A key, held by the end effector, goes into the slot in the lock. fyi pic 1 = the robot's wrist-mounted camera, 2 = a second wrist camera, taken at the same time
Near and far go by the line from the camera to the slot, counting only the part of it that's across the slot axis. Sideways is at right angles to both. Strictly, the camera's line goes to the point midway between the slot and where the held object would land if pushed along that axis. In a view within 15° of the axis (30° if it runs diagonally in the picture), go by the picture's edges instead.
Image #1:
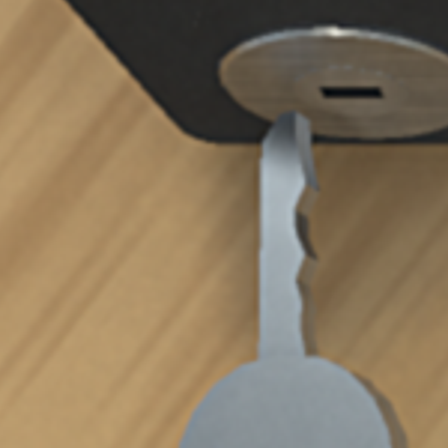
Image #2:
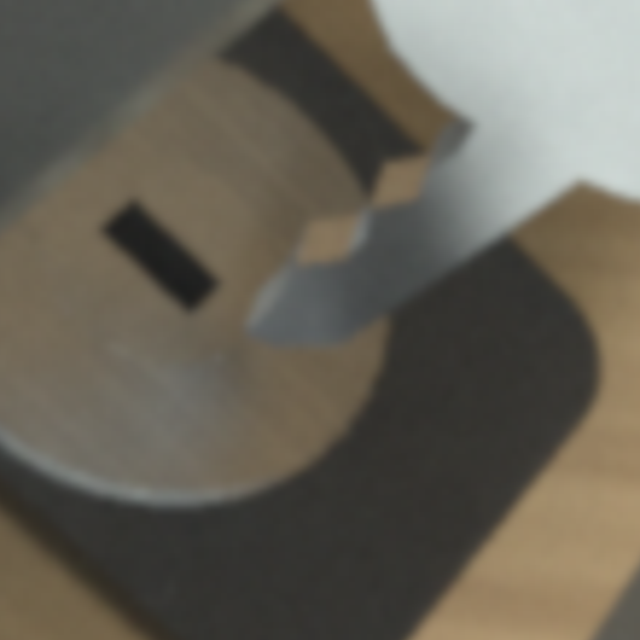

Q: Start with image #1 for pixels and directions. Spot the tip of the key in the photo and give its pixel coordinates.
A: (294, 117)
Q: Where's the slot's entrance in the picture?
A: (351, 92)
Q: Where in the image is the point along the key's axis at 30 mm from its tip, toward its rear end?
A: (290, 395)
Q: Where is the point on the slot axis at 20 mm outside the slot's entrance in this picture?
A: (351, 279)
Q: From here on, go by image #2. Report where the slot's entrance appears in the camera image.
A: (161, 256)
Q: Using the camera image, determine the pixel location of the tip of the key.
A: (268, 319)
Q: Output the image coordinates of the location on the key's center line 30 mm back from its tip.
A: (581, 90)
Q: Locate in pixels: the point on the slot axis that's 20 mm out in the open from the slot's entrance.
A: (361, 95)
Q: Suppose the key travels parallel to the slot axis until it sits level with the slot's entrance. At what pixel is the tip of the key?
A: (241, 339)
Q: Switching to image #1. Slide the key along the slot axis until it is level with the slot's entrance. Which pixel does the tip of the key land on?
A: (294, 91)
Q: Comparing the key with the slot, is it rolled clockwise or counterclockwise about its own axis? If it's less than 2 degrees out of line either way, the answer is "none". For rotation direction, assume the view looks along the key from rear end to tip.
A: Counterclockwise
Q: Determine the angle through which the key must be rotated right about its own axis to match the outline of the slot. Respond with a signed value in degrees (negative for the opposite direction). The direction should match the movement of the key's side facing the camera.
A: 22
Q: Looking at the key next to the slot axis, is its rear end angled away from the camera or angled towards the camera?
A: Towards
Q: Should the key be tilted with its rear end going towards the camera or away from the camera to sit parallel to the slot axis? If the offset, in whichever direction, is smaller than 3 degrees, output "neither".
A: neither
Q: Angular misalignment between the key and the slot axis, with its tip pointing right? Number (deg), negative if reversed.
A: 1
